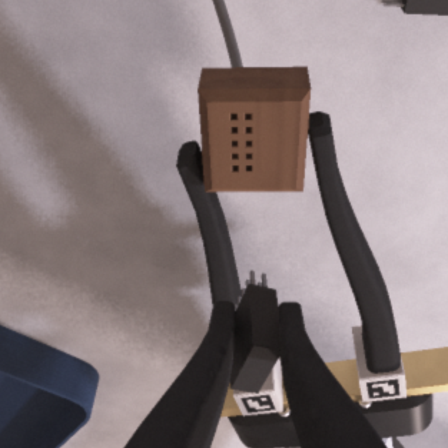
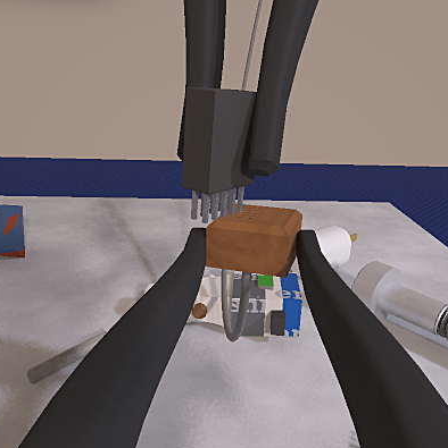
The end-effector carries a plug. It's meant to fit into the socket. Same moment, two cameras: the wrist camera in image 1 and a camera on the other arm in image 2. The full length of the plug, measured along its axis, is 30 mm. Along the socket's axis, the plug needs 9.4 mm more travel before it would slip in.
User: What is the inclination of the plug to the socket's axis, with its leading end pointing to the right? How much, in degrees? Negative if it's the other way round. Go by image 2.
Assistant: -3

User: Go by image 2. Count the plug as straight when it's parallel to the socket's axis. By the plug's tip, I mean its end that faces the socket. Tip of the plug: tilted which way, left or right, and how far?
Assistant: 3° to the left

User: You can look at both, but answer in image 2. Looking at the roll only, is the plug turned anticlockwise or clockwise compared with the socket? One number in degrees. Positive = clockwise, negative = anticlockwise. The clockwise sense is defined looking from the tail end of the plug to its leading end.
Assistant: +19

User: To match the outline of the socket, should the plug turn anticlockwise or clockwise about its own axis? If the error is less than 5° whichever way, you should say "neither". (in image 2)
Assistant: Anticlockwise

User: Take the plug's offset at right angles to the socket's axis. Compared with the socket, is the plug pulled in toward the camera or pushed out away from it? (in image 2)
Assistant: Pulled in

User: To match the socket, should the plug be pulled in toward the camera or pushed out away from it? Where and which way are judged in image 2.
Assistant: Pushed out

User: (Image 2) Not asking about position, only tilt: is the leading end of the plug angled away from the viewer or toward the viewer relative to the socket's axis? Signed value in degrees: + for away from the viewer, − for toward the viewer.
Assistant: +2

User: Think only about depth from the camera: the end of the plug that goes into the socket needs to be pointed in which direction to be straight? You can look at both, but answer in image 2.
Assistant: Toward the camera

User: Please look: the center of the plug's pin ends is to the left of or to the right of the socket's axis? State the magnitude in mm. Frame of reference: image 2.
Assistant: Left, 9.4 mm

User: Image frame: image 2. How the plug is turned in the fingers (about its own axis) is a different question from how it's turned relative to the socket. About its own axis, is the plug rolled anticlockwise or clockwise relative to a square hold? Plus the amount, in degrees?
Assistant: Clockwise, 19°
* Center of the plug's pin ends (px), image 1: [249, 290]
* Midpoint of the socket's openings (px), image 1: [241, 143]
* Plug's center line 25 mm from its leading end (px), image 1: [254, 355]
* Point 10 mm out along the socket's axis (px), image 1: [240, 163]
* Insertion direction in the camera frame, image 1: [0.03, -0.70, 0.72]
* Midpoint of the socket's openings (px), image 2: [249, 212]
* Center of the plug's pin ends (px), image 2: [217, 215]
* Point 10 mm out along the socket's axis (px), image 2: [250, 183]
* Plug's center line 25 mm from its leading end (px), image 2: [225, 112]
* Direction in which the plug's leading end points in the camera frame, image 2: [-0.09, 0.93, 0.36]
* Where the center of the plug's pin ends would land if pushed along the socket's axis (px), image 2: [216, 250]
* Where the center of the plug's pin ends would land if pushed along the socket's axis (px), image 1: [250, 270]
